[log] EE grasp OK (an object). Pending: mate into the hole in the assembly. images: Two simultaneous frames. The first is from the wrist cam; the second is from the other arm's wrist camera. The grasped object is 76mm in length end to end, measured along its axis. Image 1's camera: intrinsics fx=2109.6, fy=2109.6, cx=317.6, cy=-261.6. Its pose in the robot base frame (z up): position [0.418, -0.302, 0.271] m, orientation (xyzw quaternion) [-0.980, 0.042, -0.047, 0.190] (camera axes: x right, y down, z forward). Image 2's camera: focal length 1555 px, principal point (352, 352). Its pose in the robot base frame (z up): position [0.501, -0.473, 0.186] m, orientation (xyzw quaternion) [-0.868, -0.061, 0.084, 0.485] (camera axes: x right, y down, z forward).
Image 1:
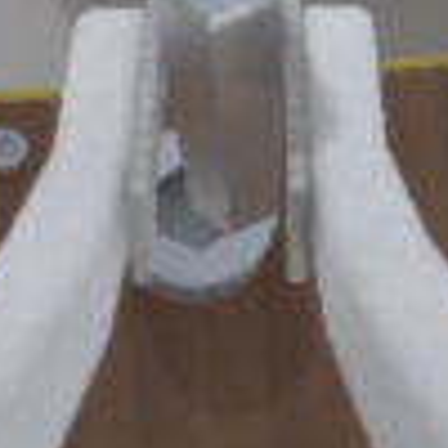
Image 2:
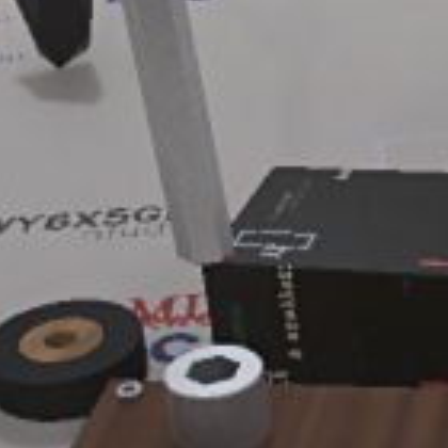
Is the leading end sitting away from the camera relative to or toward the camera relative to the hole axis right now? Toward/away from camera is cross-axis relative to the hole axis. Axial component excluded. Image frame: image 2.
Toward
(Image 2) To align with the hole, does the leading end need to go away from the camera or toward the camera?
Away
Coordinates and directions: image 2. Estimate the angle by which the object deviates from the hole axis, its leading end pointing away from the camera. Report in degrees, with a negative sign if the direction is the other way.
-1
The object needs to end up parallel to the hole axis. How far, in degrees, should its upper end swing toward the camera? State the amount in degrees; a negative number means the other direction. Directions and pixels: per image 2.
+1
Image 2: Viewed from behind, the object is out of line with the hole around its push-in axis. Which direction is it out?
Clockwise
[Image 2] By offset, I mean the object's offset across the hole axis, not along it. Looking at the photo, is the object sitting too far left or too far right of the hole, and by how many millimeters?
Too far right, 1.9 mm
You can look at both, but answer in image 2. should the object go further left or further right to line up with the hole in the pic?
further left
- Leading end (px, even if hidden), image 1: (236, 186)
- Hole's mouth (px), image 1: (196, 204)
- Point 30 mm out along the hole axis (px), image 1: (204, 146)
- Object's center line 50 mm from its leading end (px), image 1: (225, 59)
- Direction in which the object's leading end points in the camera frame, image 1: [-0.02, 0.37, 0.93]
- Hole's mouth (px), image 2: (212, 370)
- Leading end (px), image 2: (206, 254)
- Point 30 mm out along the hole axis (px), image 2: (187, 206)
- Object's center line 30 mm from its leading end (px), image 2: (168, 72)
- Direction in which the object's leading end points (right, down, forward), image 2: [0.14, 0.85, 0.50]
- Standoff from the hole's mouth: 23.0 mm
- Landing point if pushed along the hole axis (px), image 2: (225, 379)
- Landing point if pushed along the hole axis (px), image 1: (226, 227)
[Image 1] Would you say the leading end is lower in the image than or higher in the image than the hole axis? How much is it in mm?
Lower, 2.3 mm
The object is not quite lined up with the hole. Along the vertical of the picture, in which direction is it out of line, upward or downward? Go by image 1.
Downward
